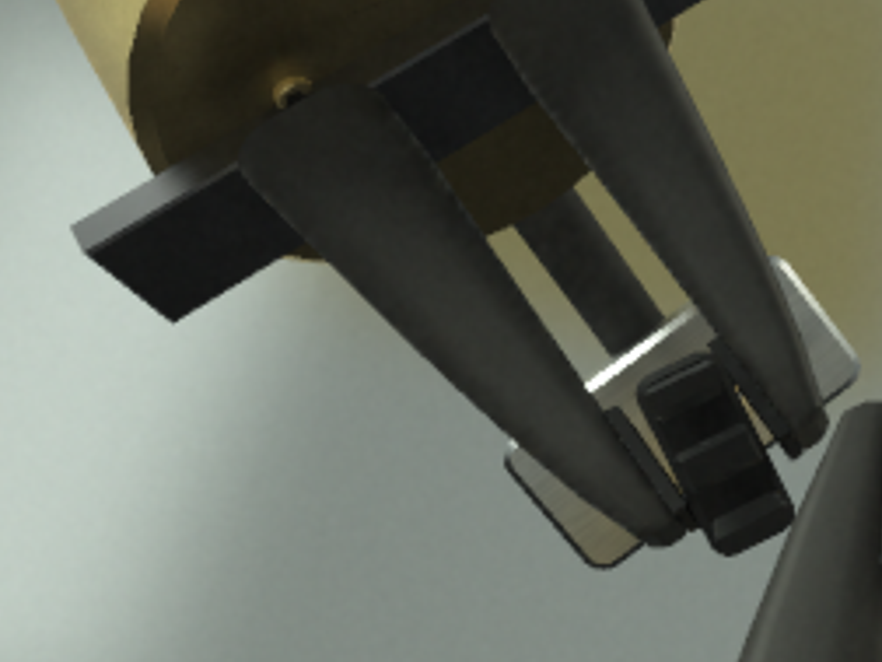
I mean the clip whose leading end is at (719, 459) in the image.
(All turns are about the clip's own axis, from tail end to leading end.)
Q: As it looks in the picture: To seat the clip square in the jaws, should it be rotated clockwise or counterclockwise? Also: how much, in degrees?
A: counterclockwise, 9°
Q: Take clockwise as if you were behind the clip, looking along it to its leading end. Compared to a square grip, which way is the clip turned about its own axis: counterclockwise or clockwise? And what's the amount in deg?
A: counterclockwise, 9°
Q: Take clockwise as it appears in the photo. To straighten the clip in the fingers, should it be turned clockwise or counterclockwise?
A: counterclockwise
